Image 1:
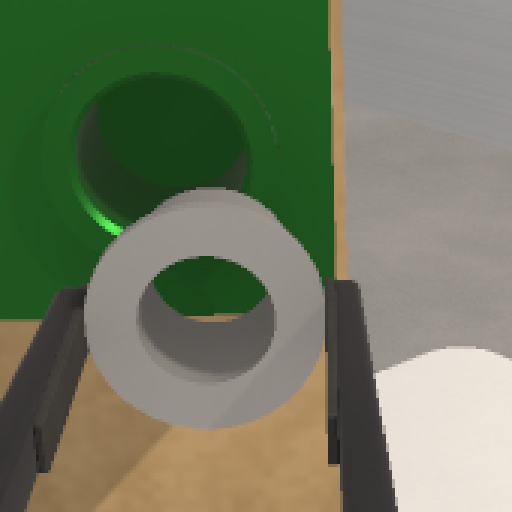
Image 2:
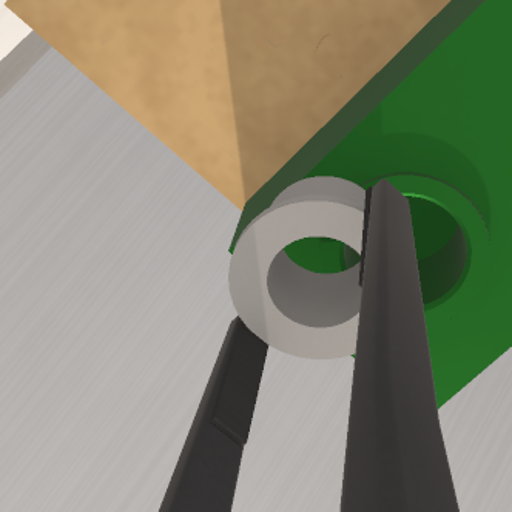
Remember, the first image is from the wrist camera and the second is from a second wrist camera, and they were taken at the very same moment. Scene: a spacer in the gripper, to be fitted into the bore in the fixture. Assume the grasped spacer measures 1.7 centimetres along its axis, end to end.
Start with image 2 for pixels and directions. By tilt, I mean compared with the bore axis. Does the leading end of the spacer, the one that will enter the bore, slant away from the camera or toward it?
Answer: toward

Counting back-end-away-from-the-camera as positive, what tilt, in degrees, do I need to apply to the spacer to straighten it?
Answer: -3 degrees

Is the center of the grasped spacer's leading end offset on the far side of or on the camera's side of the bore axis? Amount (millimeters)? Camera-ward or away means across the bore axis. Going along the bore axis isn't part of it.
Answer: camera's side, 4.0 mm

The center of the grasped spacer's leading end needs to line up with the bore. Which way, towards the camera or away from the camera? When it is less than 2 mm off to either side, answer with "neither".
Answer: away

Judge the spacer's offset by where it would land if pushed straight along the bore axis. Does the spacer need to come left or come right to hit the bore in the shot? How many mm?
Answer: Right, 13.2 mm

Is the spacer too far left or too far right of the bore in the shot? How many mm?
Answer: Left, 13.2 mm

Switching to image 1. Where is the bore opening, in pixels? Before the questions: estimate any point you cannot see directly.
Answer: (160, 162)

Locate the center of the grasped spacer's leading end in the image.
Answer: (212, 264)

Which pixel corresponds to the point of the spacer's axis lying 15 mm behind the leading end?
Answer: (206, 314)

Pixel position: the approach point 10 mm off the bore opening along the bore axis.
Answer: (150, 191)

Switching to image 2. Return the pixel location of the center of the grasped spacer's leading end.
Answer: (325, 232)

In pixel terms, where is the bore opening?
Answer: (405, 255)

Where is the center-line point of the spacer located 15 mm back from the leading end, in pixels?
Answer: (319, 276)

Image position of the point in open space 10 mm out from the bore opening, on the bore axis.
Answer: (405, 281)

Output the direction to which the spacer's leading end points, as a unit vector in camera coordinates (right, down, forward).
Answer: [-0.02, -0.42, 0.91]

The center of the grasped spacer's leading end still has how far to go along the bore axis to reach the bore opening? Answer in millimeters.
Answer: 1.9 mm

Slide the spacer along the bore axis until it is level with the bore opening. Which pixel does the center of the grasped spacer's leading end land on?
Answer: (326, 227)

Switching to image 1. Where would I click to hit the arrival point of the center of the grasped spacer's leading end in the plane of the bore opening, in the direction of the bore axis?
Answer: (213, 258)
